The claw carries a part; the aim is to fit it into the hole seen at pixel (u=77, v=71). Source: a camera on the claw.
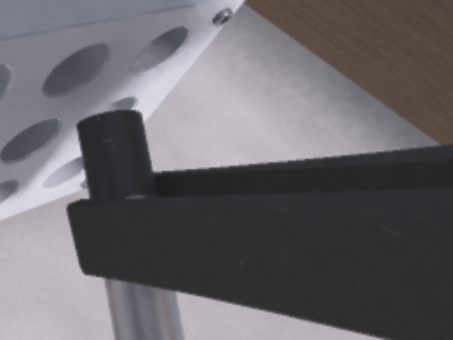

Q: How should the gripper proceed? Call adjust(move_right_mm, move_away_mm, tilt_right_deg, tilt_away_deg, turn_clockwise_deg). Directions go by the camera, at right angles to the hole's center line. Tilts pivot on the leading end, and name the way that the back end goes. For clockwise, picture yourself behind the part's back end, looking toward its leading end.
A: adjust(0.2, -12.9, 23, -5, 0)
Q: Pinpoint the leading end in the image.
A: (108, 118)
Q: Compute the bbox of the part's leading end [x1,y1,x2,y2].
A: [75, 108, 141, 127]
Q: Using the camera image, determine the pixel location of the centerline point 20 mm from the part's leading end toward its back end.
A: (125, 210)
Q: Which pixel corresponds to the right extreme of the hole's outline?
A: (109, 49)
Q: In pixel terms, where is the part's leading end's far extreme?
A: (114, 124)
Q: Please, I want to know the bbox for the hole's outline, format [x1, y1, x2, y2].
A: [44, 45, 110, 96]
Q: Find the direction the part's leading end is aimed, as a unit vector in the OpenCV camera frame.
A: [-0.18, -0.97, 0.13]
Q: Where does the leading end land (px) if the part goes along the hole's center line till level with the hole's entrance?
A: (90, 91)
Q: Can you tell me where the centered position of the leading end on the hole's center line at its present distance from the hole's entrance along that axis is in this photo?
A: (97, 100)
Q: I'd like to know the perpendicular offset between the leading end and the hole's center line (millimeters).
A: 12.9
